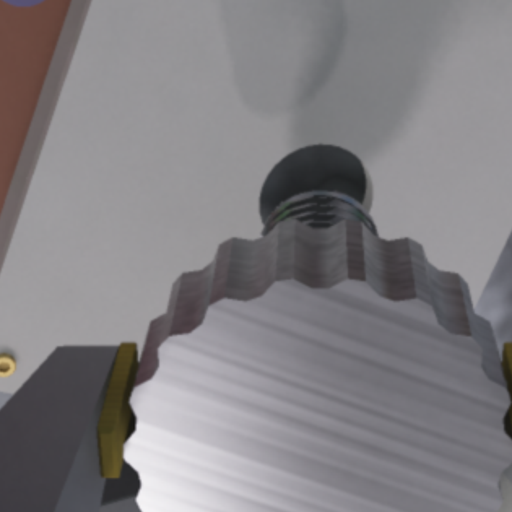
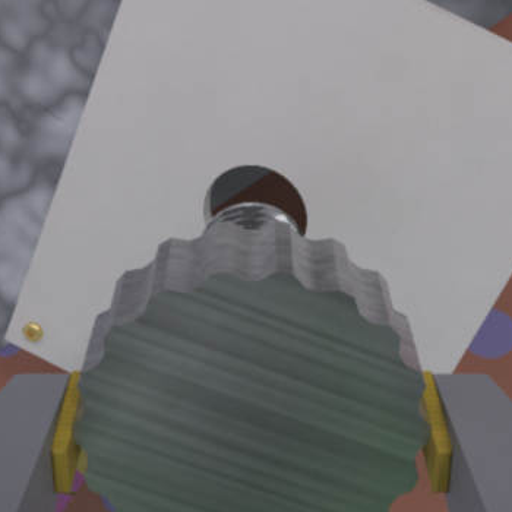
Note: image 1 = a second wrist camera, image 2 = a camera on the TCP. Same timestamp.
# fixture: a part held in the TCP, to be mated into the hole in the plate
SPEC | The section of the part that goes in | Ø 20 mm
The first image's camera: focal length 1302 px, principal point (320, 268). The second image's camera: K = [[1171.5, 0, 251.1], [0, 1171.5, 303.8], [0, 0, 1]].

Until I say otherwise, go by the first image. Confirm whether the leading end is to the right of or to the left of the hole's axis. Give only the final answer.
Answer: left

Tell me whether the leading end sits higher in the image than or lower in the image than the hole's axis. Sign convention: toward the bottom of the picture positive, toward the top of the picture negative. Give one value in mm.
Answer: 0.1

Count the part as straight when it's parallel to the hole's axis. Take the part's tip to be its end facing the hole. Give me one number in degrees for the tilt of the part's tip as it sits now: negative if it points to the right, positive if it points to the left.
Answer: -15°
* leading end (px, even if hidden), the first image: (320, 242)
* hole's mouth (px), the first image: (316, 199)
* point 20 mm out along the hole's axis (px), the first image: (348, 247)
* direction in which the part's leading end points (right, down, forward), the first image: [0.00, -0.44, 0.90]
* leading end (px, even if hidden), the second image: (251, 251)
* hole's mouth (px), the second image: (254, 216)
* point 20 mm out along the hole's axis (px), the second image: (226, 256)
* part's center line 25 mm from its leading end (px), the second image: (251, 313)
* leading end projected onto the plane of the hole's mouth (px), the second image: (273, 217)
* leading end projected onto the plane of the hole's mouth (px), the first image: (295, 202)
